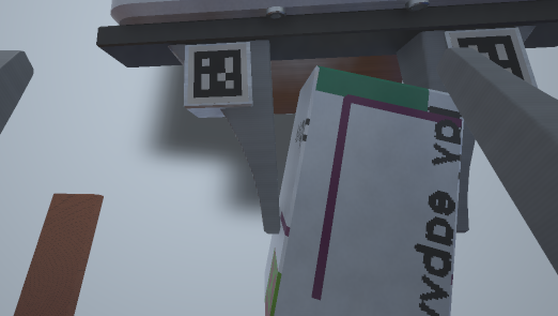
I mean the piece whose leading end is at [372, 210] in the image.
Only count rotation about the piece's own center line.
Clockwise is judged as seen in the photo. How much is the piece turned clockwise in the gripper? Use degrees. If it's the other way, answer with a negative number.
+15.4
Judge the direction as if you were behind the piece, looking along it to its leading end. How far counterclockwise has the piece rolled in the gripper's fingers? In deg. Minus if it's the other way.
+15.4
